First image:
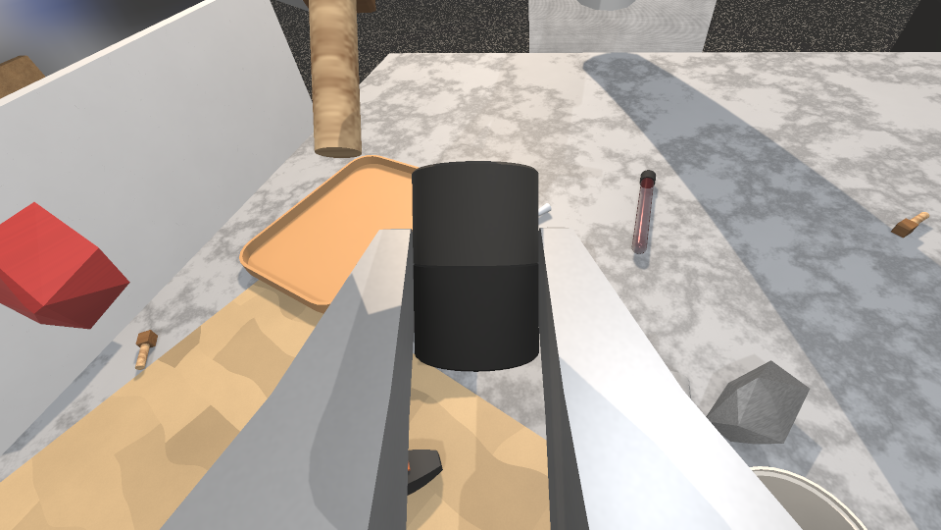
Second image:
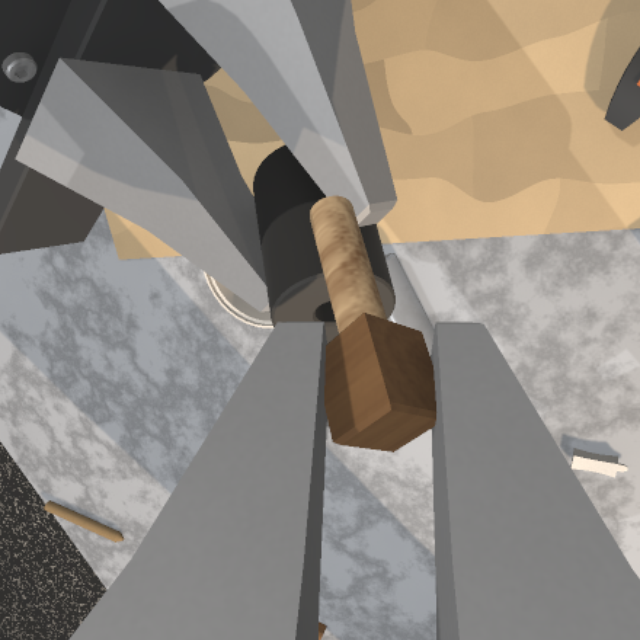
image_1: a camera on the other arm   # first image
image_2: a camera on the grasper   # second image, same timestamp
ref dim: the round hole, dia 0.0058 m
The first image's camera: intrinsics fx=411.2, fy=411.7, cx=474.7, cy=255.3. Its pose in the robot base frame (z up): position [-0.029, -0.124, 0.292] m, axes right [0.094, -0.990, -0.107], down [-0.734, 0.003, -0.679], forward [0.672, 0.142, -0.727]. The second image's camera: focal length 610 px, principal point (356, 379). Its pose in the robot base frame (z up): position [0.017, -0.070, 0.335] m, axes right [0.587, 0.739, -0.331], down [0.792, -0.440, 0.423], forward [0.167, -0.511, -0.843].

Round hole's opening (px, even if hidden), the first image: (475, 172)
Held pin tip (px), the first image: (338, 152)
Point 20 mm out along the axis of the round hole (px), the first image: (473, 37)
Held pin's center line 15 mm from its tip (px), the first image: (333, 26)
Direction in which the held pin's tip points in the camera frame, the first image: [0.04, 1.00, 0.01]
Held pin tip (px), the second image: (331, 212)
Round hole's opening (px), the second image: (334, 313)
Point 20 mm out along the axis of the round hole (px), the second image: (358, 433)
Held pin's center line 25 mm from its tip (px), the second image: (381, 392)
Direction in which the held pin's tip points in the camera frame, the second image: [-0.22, -0.85, 0.48]
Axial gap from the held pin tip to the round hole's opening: 0 mm
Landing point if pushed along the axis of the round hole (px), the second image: (331, 211)
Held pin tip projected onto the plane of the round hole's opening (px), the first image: (338, 155)

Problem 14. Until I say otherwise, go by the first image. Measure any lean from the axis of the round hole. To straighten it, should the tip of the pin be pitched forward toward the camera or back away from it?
The tip should be pitched back away from the camera.

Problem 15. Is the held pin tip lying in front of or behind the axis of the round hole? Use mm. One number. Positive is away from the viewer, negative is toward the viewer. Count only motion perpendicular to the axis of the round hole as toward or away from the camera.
-11

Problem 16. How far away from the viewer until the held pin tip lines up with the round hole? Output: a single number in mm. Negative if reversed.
11

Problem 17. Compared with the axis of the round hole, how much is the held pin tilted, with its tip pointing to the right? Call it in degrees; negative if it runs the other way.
1

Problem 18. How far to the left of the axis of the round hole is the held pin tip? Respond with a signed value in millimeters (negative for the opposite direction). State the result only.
18
